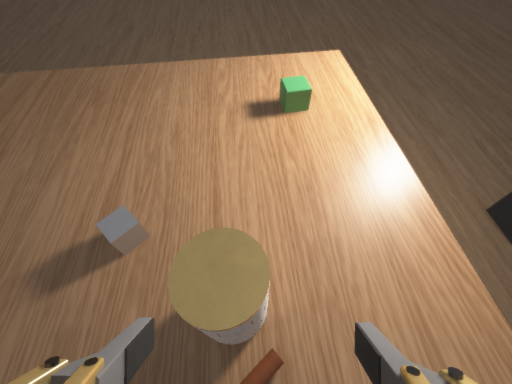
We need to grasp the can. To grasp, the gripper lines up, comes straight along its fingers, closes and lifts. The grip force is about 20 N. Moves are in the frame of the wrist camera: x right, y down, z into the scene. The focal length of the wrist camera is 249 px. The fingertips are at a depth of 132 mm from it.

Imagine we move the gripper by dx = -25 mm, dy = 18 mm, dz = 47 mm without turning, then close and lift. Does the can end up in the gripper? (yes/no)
no

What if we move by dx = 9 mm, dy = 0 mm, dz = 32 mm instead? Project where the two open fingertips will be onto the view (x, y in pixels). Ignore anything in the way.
(188, 306) and (349, 309)

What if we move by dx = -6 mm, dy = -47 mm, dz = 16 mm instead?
(155, 239) and (333, 241)

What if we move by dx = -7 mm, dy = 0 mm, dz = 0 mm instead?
(141, 332) and (341, 337)

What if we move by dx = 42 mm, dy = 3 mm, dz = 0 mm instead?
(233, 338) and (435, 343)
